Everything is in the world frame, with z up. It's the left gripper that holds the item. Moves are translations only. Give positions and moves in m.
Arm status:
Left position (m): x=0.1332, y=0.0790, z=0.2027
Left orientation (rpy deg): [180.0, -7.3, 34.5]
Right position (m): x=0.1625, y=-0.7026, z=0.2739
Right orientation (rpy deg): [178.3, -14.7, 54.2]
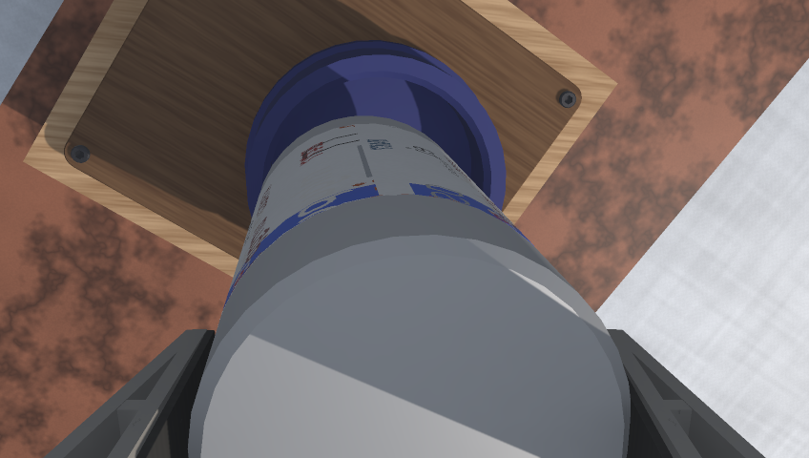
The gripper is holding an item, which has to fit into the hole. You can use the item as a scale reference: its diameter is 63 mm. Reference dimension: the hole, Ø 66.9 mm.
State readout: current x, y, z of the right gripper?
x=0.1625, y=-0.7026, z=0.2739
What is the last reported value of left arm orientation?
[180.0, -7.3, 34.5]
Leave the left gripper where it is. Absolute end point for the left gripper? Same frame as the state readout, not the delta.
x=0.1332, y=0.0790, z=0.2027
